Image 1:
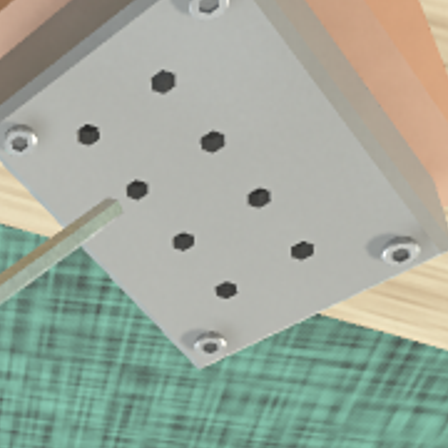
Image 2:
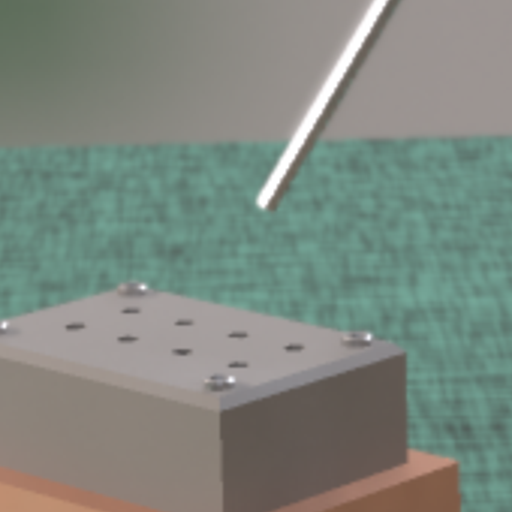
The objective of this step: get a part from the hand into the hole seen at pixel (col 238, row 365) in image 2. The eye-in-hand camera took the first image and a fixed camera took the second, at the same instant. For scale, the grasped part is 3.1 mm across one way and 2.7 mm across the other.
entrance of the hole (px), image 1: (163, 82)
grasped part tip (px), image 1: (113, 207)
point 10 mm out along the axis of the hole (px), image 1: (163, 119)
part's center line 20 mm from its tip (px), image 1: (17, 277)
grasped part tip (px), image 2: (266, 207)
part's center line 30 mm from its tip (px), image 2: (368, 35)
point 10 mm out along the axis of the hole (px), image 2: (236, 300)
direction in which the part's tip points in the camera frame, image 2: [-0.52, 0.80, 0.32]
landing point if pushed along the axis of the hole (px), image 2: (270, 354)
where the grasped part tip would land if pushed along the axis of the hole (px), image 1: (118, 116)
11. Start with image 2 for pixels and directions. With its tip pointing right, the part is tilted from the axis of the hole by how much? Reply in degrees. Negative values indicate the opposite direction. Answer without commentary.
-32
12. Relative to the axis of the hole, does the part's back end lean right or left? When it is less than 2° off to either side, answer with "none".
right
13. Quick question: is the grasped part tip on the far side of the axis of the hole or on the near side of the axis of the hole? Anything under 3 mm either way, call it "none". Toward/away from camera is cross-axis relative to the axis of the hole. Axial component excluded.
far side
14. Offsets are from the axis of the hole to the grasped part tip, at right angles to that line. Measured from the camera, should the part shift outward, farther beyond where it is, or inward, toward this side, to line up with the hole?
Inward
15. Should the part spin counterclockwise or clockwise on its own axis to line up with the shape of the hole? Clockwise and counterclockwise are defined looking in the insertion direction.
clockwise
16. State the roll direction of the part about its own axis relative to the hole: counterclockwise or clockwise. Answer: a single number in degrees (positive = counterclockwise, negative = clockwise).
22
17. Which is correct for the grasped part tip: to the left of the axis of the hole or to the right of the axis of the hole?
right
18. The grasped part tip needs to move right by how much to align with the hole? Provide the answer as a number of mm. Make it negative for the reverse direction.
-5
